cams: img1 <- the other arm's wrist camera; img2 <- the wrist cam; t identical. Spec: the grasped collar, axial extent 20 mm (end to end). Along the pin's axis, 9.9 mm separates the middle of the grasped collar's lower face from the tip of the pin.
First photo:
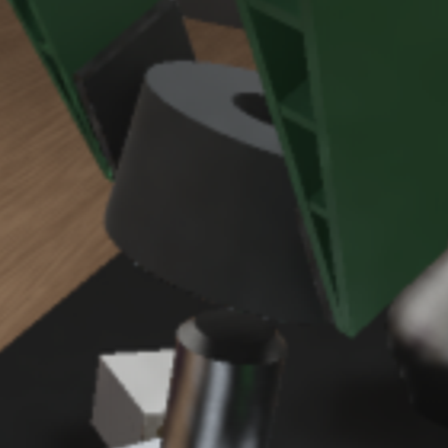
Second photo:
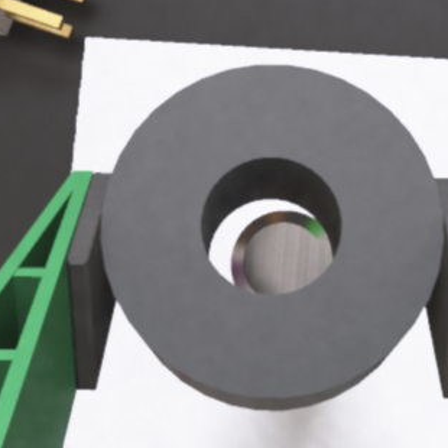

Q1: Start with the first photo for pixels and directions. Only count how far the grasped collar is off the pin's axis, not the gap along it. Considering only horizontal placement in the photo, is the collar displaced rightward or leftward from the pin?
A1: It's displaced leftward.
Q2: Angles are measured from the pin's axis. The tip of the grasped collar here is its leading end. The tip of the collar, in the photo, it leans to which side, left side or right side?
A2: left
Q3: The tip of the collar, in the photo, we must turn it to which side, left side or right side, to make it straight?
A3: right
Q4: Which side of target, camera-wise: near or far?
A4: Far.
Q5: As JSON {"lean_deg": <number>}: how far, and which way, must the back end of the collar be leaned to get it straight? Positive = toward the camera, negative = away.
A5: {"lean_deg": 3}
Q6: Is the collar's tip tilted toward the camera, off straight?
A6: Yes.
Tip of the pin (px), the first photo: (234, 327)
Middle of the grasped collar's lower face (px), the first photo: (240, 258)
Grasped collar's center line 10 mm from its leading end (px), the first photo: (264, 190)
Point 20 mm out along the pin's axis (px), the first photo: (258, 191)
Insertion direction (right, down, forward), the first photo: [-0.08, 0.85, 0.52]
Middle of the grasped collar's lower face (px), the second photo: (270, 259)
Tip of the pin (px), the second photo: (283, 263)
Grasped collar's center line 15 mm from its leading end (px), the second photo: (271, 235)
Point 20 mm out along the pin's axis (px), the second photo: (271, 255)
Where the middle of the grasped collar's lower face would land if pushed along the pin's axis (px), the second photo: (276, 263)
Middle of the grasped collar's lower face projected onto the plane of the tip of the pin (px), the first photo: (229, 324)
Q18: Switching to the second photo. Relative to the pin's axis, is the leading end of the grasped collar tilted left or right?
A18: Left
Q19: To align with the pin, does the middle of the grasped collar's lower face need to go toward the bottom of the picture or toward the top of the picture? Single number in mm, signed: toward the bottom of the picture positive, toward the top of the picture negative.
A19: 0
